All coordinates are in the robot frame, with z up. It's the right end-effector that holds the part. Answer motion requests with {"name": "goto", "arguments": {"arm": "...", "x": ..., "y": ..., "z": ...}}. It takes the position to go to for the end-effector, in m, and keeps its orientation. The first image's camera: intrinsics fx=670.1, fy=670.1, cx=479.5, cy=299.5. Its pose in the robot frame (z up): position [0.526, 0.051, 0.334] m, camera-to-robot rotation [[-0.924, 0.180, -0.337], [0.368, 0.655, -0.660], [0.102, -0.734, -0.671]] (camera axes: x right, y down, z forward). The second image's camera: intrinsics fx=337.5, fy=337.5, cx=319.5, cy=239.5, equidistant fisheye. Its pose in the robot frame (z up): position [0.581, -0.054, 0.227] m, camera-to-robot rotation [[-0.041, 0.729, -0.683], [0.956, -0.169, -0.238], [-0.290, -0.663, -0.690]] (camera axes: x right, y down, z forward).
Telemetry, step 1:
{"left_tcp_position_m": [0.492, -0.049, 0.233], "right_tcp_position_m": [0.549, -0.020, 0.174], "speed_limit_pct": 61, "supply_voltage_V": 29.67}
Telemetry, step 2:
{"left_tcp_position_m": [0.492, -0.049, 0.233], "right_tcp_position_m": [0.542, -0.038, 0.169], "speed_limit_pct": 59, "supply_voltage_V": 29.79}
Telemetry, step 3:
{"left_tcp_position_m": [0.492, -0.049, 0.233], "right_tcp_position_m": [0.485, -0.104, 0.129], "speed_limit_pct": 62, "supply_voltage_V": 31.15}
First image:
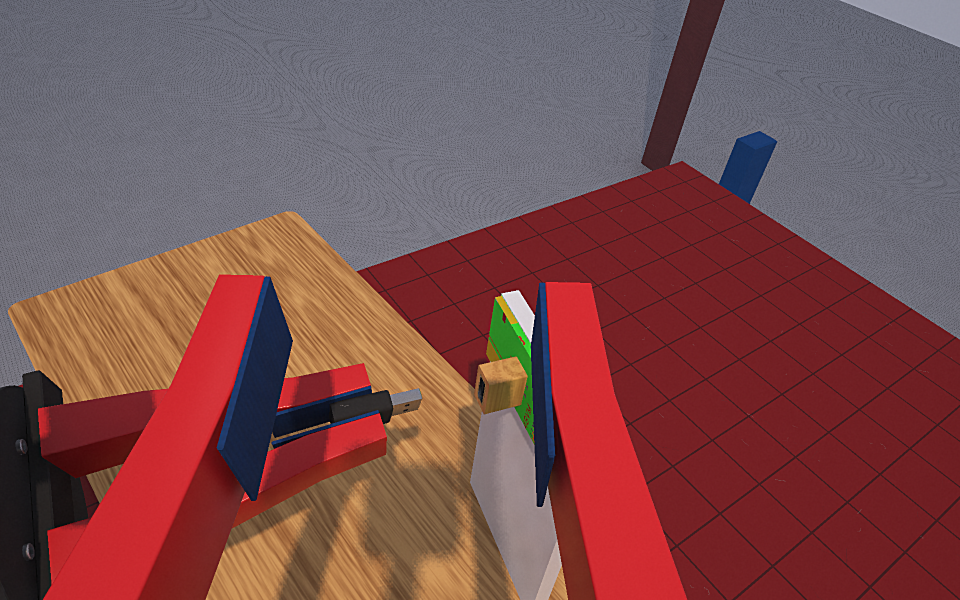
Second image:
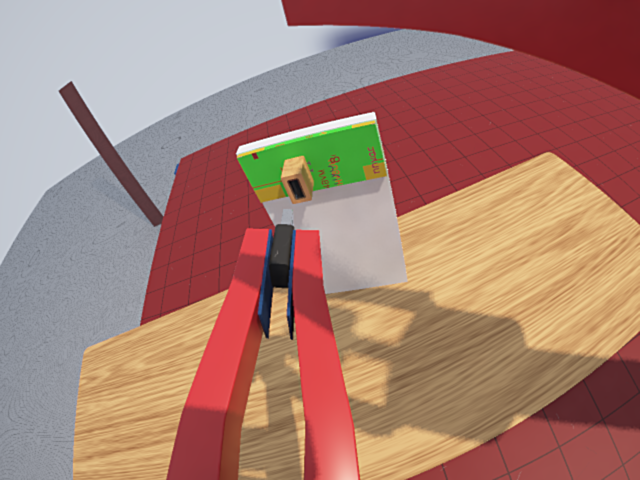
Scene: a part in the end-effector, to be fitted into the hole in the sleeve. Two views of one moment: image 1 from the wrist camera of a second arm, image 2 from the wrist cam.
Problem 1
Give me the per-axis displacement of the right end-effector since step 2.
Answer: [-0.057, -0.066, -0.040]

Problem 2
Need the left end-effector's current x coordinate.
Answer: 0.492

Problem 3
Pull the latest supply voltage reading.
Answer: 31.15 V

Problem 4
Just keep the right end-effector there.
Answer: {"name": "goto", "arguments": {"arm": "right", "x": 0.485, "y": -0.104, "z": 0.129}}
